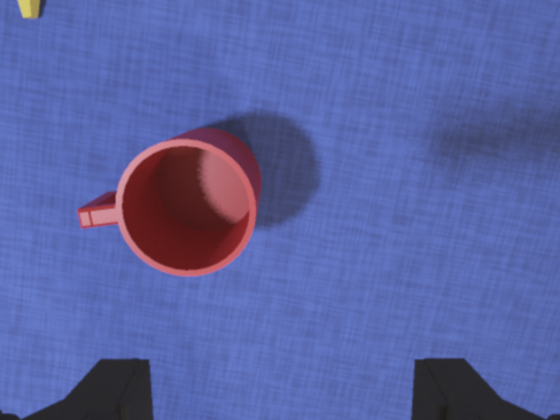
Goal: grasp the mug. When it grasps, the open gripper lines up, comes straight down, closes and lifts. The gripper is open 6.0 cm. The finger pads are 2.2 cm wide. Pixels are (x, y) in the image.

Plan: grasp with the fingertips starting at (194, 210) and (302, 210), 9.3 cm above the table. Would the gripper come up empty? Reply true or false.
true
